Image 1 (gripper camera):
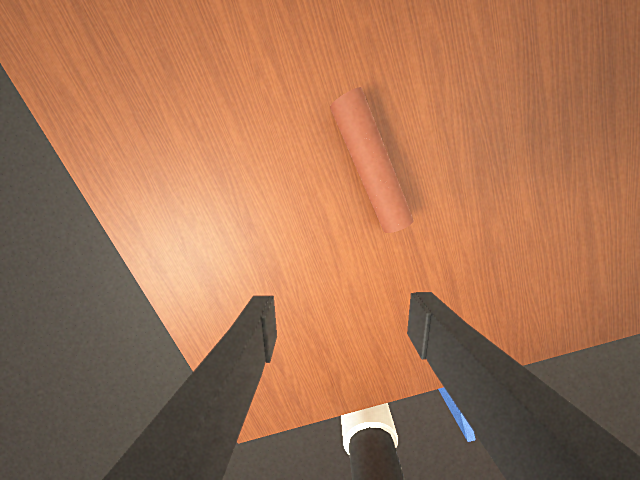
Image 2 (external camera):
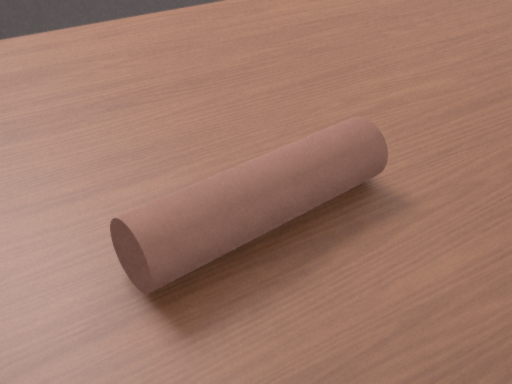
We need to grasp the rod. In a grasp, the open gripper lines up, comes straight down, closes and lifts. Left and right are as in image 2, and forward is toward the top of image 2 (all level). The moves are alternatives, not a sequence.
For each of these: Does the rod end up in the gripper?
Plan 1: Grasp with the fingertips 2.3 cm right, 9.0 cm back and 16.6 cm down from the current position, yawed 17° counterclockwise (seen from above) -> No.
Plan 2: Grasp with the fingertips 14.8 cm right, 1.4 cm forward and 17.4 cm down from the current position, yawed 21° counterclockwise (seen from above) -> Yes.
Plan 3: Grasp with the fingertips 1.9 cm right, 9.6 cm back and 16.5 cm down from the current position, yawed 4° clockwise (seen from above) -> No.
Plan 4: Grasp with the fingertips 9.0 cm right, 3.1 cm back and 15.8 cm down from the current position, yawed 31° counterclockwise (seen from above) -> No.
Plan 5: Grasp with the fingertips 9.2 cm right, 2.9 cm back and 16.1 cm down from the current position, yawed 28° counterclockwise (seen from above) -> No.
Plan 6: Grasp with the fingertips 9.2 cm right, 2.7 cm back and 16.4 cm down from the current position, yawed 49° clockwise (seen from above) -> No.
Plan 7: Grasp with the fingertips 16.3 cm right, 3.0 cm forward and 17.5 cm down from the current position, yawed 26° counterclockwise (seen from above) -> No.
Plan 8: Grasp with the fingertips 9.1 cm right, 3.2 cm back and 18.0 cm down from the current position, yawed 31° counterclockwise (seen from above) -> Yes.
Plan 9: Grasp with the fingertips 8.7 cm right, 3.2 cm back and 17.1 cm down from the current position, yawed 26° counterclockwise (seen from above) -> Yes.
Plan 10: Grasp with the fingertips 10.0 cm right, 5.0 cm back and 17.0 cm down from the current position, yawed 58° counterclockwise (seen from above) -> No.
